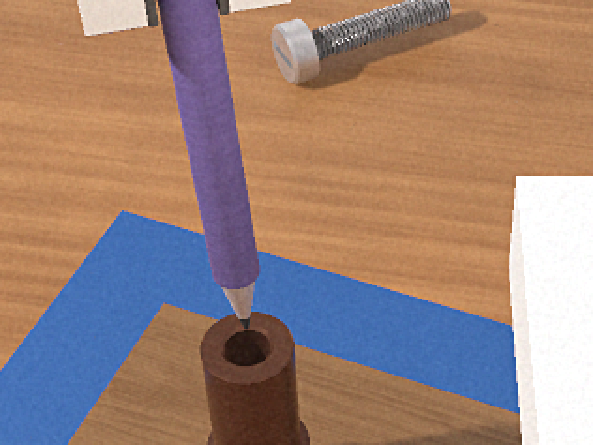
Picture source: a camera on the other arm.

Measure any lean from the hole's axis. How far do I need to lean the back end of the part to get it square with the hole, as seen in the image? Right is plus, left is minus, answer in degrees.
2°

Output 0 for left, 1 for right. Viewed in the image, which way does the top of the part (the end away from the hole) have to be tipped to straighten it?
1

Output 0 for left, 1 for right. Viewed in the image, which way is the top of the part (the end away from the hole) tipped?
0

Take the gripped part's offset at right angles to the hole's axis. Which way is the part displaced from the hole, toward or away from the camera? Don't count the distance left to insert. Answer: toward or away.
toward

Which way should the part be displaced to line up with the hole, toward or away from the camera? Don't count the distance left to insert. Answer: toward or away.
away

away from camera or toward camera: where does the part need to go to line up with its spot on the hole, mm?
away from camera, 3.1 mm
